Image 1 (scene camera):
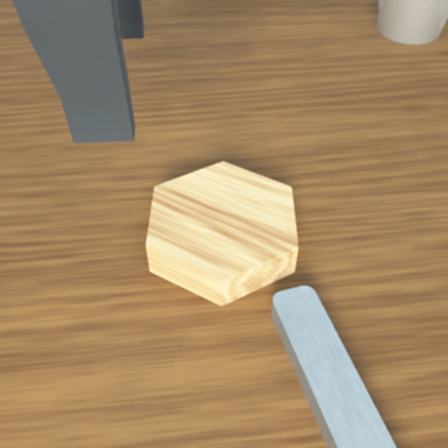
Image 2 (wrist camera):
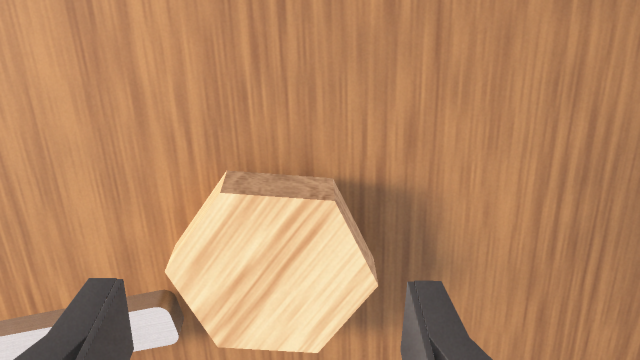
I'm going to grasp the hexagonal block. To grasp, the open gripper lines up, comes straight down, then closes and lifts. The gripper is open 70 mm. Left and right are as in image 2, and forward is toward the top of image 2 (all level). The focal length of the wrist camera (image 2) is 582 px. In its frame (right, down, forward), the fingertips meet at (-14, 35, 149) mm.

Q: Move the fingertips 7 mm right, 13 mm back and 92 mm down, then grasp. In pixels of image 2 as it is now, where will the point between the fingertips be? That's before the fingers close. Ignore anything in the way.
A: (300, 195)

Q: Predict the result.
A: A finger hits the hexagonal block on the way in.
